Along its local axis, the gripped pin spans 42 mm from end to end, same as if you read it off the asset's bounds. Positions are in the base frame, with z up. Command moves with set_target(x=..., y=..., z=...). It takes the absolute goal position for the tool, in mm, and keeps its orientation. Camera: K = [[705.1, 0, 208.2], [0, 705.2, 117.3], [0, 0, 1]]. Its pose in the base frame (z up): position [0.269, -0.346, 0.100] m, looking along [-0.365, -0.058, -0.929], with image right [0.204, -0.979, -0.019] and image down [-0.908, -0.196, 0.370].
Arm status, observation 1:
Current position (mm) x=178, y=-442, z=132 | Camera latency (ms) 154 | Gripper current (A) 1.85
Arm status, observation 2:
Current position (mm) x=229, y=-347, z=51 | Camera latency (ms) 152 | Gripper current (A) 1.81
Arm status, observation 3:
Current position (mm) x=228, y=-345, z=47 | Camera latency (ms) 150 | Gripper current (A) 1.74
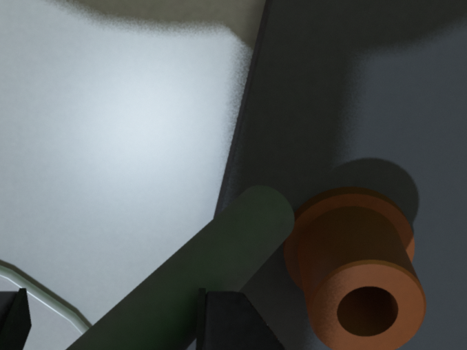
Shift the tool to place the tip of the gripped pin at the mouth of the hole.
set_target(x=214, y=-362, z=42)
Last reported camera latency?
150 ms
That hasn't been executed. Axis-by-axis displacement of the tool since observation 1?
x=50, y=97, z=-85
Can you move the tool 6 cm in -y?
set_target(x=228, y=-405, z=47)
